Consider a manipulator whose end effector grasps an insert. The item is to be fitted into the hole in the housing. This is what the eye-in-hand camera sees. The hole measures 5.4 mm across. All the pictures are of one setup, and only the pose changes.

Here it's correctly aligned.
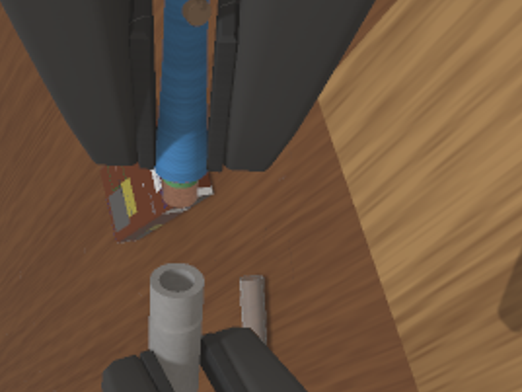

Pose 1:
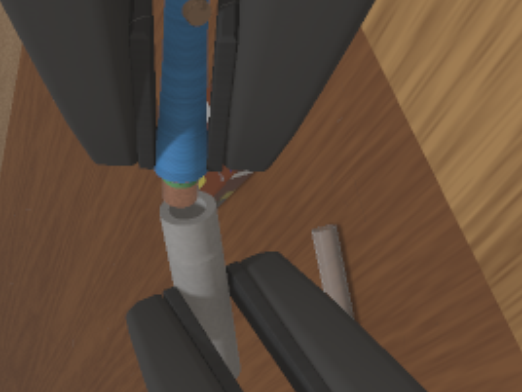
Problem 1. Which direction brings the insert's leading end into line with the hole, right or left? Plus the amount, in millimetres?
Right, 1 mm
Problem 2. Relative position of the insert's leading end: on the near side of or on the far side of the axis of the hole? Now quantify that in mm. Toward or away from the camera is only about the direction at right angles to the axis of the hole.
Near side, 1 mm
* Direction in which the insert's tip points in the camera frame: [-0.03, 0.71, 0.70]
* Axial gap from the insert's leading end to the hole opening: 3 mm

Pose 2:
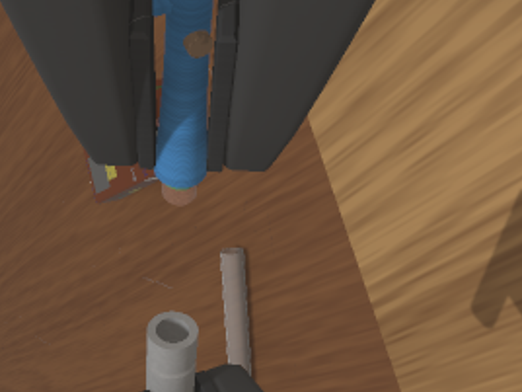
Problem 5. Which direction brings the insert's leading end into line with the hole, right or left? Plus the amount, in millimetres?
0 mm
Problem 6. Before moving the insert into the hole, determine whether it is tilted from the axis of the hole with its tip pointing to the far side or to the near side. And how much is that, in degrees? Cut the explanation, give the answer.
Far side, 7.3°
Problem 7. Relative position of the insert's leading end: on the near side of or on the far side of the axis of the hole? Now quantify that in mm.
Far side, 2 mm
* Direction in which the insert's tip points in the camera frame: [-0.04, 0.55, 0.84]
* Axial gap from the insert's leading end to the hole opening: 27 mm

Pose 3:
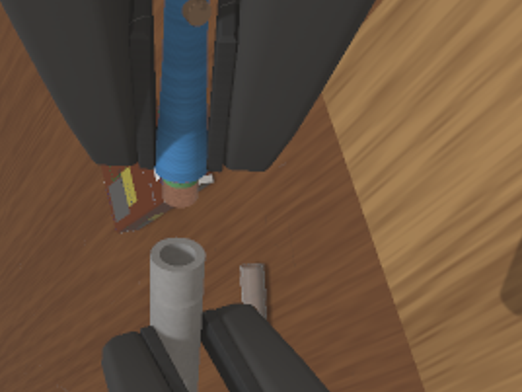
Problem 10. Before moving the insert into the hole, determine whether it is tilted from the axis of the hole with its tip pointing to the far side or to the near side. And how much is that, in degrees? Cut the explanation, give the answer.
0.0°
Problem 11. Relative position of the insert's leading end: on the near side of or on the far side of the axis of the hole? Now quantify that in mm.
Near side, 2 mm
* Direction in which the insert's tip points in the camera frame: [-0.03, 0.71, 0.70]
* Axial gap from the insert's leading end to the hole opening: 11 mm

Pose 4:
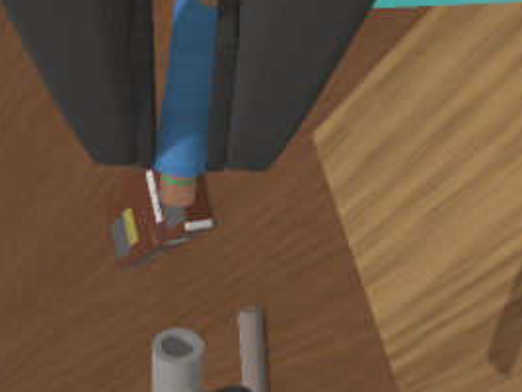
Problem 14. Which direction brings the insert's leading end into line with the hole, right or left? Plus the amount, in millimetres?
Right, 1 mm
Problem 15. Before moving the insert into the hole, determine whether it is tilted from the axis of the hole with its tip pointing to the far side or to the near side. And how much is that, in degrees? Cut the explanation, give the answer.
Near side, 10.6°
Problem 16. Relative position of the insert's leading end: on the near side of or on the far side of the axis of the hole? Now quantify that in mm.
Near side, 1 mm
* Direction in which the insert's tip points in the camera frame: [-0.10, 0.83, 0.56]
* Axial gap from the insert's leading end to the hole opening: 29 mm

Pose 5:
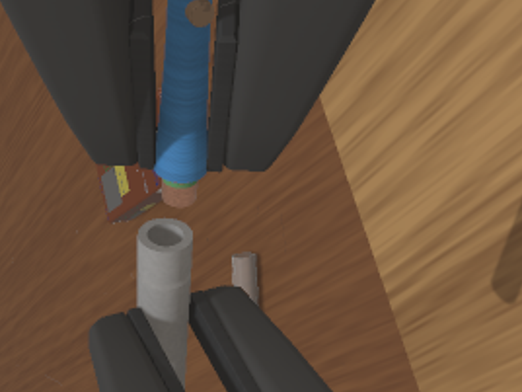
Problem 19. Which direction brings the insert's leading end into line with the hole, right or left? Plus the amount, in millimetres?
Left, 2 mm
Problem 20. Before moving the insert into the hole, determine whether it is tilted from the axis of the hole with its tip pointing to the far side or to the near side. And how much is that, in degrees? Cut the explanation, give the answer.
Far side, 0.2°
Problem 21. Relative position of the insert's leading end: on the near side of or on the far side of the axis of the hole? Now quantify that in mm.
Near side, 3 mm
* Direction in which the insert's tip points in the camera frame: [-0.05, 0.71, 0.70]
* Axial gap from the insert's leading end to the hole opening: 9 mm

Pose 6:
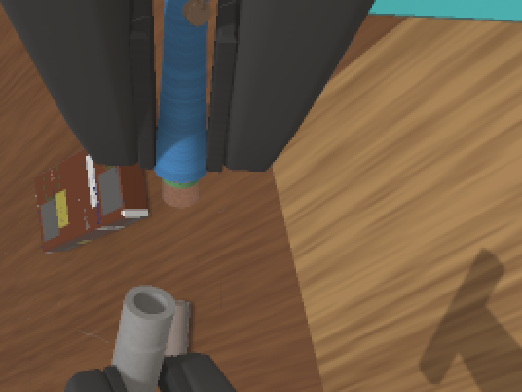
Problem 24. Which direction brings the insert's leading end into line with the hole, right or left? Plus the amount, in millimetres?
Left, 1 mm
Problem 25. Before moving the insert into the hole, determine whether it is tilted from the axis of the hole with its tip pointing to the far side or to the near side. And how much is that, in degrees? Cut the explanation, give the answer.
Far side, 2.0°
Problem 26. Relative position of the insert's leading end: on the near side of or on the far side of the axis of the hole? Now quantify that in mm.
Near side, 4 mm
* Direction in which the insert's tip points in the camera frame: [-0.03, 0.71, 0.70]
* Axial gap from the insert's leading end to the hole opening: 23 mm

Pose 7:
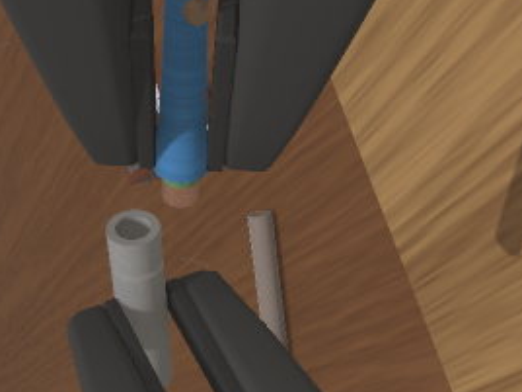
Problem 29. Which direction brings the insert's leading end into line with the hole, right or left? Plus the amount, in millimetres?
Left, 7 mm
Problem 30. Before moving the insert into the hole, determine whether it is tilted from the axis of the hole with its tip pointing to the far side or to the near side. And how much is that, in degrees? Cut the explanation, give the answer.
Near side, 3.0°
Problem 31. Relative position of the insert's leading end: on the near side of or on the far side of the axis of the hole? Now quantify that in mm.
Near side, 4 mm
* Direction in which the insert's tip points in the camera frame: [-0.03, 0.71, 0.70]
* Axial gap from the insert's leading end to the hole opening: 9 mm
